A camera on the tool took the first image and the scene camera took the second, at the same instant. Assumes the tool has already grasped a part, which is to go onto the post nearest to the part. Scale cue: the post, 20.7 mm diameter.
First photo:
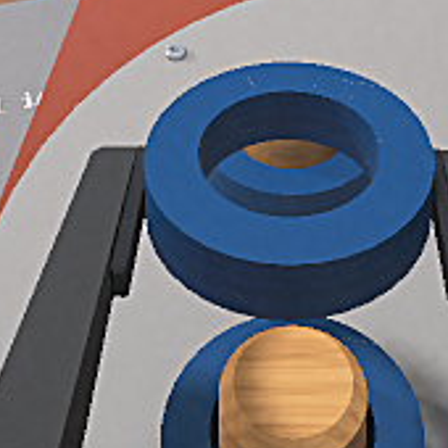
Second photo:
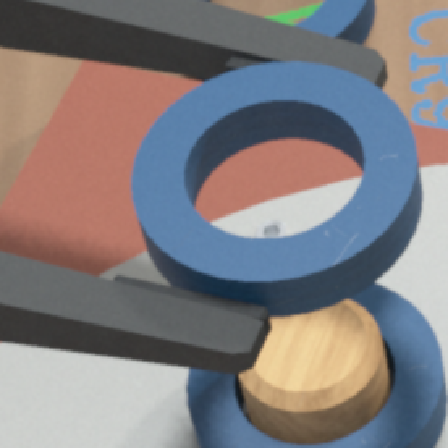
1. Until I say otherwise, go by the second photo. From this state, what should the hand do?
It's lined up and straight, so slide it straight on.

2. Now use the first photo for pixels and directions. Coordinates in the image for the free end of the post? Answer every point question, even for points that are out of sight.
(293, 379)

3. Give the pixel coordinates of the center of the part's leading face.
(288, 200)

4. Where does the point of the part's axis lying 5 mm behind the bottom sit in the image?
(288, 167)

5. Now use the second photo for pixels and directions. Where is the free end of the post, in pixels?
(307, 342)

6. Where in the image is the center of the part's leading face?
(282, 206)

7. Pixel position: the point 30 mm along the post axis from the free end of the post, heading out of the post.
(277, 208)

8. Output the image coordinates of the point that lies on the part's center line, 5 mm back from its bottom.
(277, 182)

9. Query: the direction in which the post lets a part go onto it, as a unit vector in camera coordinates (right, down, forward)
[0.04, 0.64, 0.77]

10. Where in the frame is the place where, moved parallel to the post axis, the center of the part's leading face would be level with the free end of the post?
(311, 338)

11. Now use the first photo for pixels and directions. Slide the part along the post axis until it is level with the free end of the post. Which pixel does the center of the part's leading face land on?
(286, 377)
